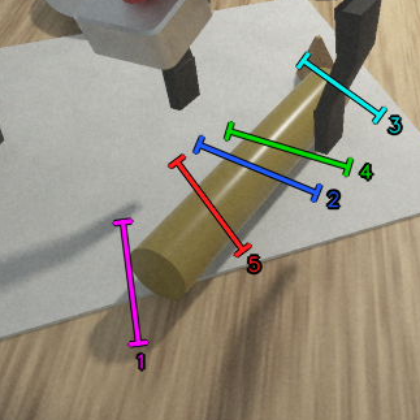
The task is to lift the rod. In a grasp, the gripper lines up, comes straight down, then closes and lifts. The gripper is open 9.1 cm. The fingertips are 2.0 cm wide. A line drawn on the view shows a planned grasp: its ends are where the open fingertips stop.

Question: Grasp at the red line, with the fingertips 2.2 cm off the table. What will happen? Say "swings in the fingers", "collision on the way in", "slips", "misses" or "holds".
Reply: slips
